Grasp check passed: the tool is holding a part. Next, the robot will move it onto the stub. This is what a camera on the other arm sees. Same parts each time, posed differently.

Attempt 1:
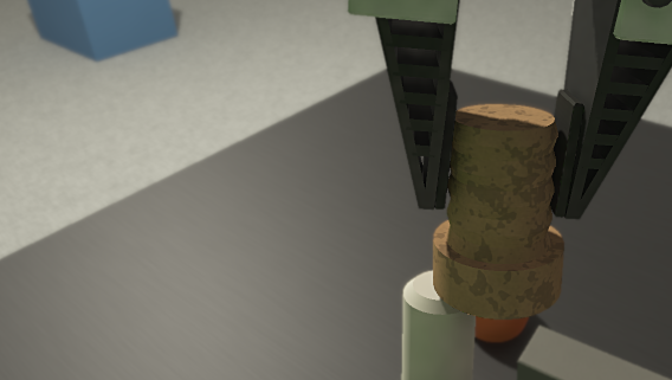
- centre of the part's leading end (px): (496, 283)
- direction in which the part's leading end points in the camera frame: [-0.01, 0.96, 0.28]

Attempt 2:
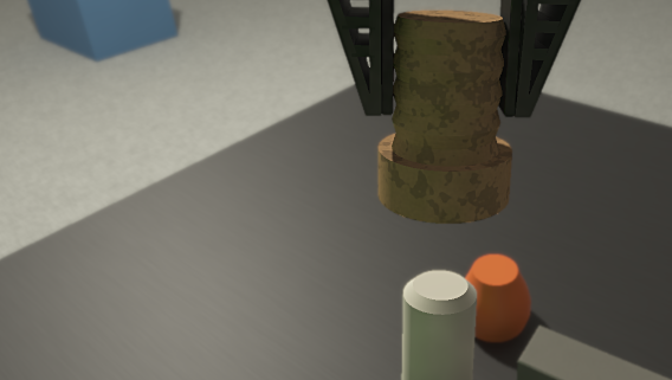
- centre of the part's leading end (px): (443, 195)
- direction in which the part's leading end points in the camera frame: [-0.03, 0.96, 0.29]

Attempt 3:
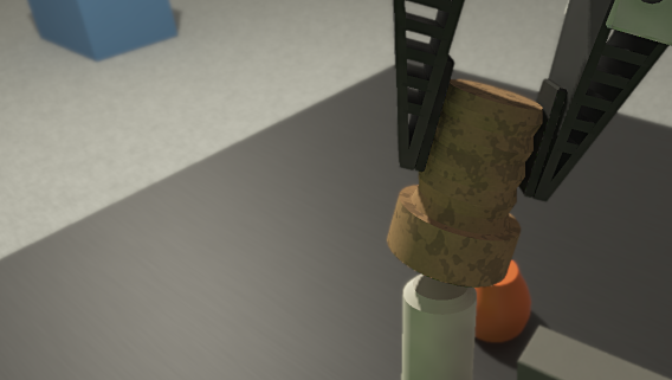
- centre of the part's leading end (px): (446, 254)
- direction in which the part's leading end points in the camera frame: [-0.27, 0.94, 0.22]

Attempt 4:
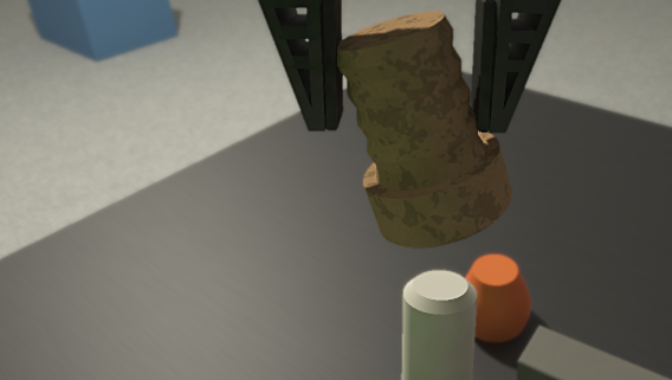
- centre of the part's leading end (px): (445, 207)
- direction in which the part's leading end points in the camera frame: [0.27, 0.90, 0.35]

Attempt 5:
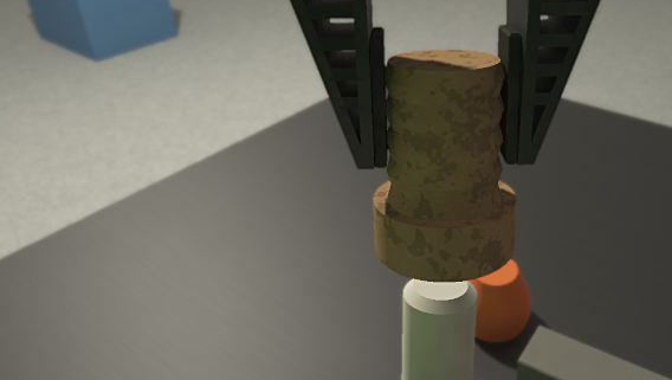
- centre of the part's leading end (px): (444, 245)
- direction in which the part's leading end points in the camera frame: [0.01, 0.96, 0.29]

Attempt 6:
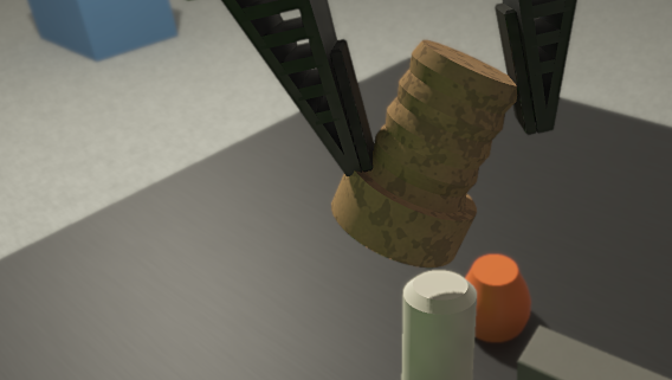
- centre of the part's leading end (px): (393, 228)
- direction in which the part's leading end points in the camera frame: [-0.41, 0.88, 0.23]

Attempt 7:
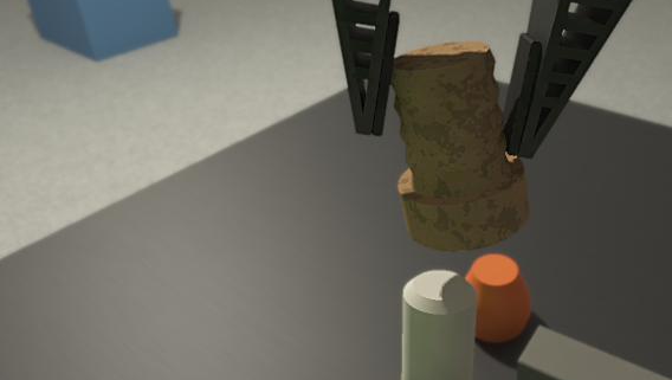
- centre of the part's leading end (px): (467, 217)
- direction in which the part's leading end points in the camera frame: [0.17, 0.92, 0.34]

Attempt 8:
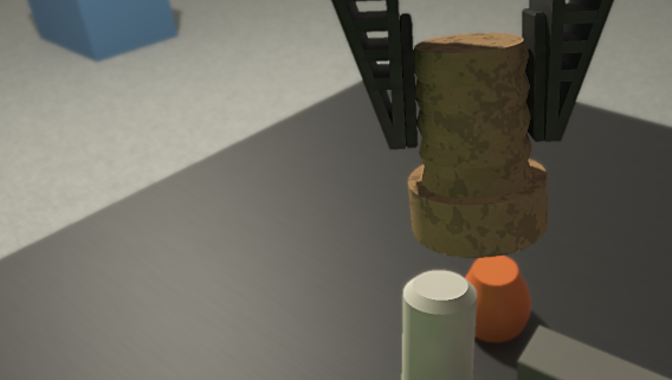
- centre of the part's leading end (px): (479, 224)
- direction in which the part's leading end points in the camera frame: [0.08, 0.95, 0.30]
